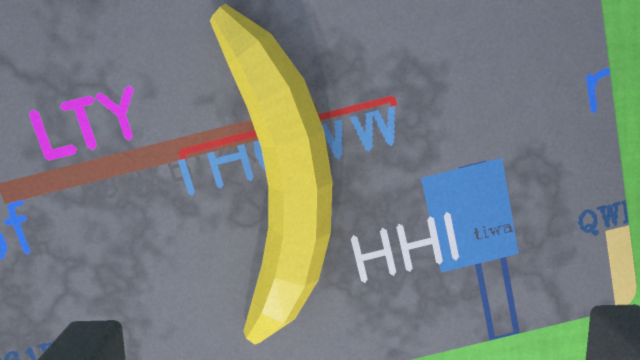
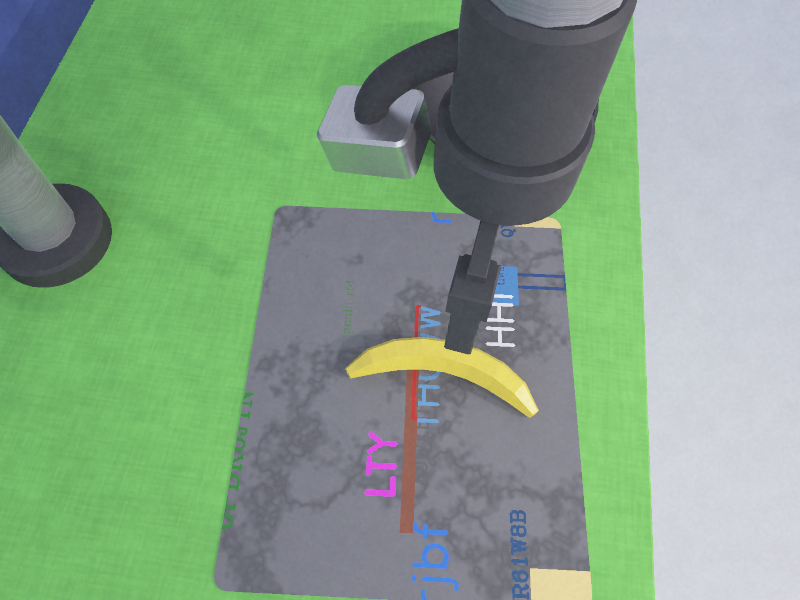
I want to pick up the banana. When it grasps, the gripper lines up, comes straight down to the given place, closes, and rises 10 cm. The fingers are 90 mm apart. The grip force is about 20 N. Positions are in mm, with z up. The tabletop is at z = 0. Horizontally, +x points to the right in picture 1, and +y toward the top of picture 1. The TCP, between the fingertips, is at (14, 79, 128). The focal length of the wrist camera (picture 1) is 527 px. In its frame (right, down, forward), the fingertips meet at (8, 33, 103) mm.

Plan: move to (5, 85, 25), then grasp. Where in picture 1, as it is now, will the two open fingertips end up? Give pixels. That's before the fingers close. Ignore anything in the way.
(189, 197) and (423, 192)

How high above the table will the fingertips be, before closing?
25 mm

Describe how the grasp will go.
The fingers miss it, and close on air.

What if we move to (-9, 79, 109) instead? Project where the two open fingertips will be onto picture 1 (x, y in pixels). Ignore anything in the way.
(53, 311) and (447, 300)

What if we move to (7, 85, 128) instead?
(84, 328) and (553, 313)
